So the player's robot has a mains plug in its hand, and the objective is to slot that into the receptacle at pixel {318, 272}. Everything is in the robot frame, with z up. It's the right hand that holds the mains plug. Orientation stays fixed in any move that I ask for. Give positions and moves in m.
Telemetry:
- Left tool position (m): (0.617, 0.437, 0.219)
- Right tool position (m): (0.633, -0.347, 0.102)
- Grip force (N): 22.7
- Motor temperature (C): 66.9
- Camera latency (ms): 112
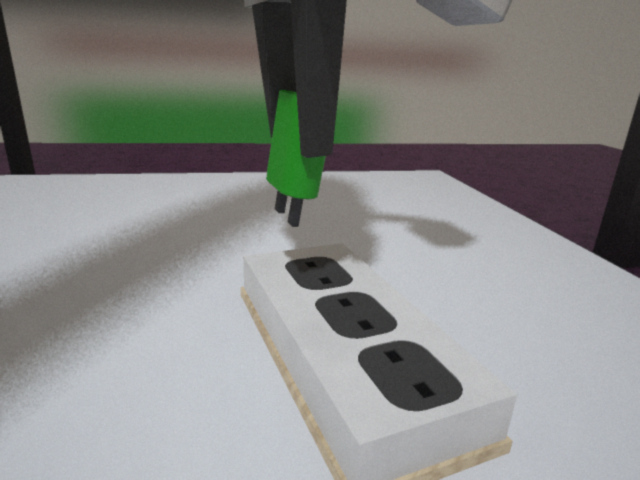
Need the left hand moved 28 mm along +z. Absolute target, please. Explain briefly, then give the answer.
Now at (0.617, 0.437, 0.219)
Move by (0.000, 0.000, 0.028)
x: 0.617 + 0.000 = 0.617
y: 0.437 + 0.000 = 0.437
z: 0.219 + 0.028 = 0.247
Final answer: (0.617, 0.437, 0.247)
